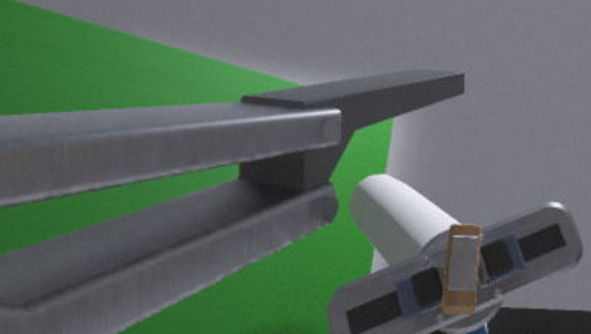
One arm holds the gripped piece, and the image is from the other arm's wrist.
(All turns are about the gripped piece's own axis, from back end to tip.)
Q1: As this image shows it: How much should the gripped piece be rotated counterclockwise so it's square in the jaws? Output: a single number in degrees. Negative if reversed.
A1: 24
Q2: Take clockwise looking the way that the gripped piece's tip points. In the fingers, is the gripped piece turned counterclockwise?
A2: yes
